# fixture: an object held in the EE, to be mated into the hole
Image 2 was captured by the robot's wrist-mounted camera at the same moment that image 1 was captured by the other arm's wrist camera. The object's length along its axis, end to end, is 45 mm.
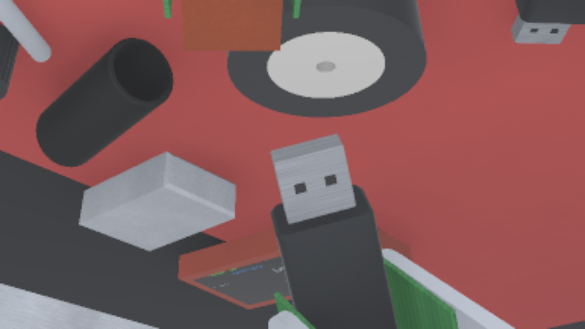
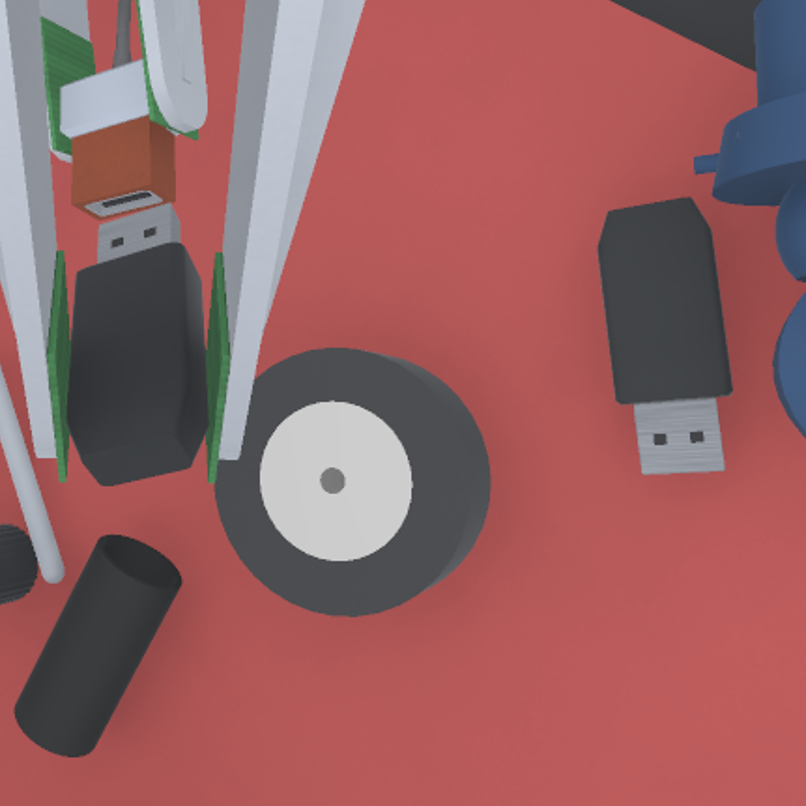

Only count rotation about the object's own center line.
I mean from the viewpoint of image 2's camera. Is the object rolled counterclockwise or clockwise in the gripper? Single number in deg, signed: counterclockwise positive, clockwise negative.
+23

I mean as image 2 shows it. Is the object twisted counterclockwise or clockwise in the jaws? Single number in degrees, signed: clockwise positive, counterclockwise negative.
-23
